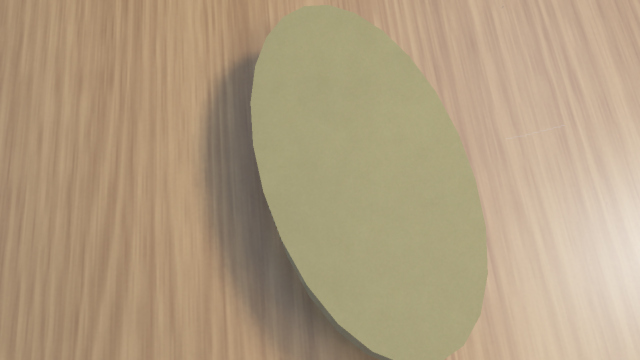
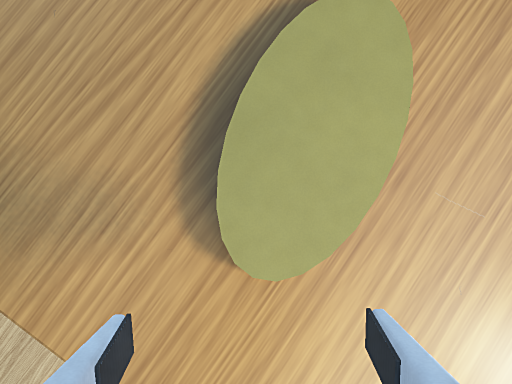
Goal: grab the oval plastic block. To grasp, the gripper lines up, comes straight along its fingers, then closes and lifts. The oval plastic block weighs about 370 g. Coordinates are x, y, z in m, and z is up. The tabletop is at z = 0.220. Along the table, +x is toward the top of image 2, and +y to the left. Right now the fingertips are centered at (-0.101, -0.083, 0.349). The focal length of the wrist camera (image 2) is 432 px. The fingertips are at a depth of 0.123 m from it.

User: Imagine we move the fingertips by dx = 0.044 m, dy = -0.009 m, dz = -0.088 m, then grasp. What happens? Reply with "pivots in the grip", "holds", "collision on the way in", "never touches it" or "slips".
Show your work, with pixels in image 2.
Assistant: Open fingertips: (204, 212) and (336, 210)
Their height above the table: 0.041 m
Way in: clear.
Between the pads: nothing. They close 0.004 m short of it.
Answer: never touches it

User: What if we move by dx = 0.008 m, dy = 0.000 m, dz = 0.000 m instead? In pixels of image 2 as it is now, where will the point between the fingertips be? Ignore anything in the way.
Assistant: (249, 300)

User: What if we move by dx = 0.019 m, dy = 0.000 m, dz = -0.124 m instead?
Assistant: (252, 260)

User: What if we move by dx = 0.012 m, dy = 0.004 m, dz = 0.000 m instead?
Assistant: (234, 288)

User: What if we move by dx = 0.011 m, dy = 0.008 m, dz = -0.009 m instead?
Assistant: (224, 289)

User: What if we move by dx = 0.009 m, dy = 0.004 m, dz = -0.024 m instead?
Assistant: (237, 291)

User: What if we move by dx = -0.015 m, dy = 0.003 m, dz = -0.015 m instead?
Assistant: (239, 373)

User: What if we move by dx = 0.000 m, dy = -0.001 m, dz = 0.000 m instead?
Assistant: (252, 330)

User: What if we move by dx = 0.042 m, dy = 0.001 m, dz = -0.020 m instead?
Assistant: (247, 195)
